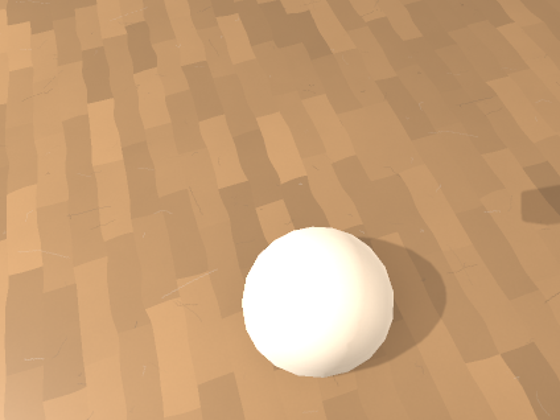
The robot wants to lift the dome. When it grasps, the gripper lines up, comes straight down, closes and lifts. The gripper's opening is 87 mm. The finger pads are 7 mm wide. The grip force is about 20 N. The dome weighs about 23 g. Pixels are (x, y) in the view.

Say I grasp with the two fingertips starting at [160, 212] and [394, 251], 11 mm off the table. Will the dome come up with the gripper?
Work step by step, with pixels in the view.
Way in: clear.
The fingers overlap it by 10 mm from their tips.
They only catch its edge, so the first finger pushes it aside.
Answer: No
